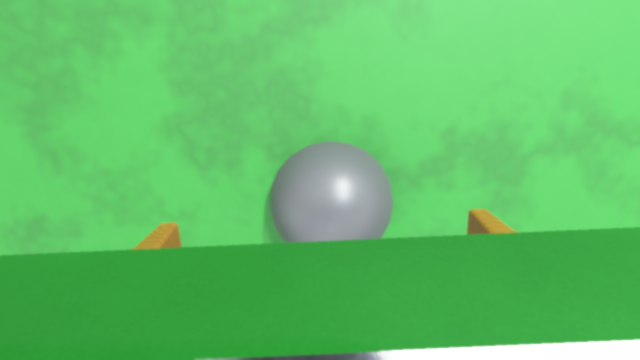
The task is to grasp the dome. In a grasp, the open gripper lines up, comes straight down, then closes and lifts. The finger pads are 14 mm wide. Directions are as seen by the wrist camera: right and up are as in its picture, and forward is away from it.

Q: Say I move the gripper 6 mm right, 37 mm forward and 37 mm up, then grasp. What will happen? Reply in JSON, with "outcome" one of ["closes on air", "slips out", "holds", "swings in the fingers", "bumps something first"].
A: {"outcome": "closes on air"}

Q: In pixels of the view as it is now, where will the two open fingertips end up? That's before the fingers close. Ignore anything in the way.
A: (219, 150) and (450, 139)

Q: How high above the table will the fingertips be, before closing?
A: 24 mm

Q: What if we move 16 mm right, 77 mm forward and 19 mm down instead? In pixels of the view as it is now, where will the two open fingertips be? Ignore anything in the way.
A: (255, 251) and (446, 243)

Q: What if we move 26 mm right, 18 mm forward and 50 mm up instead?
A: (254, 116) and (511, 104)

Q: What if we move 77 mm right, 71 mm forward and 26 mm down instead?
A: (361, 265) and (557, 257)

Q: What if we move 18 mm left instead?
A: (133, 238) and (420, 225)
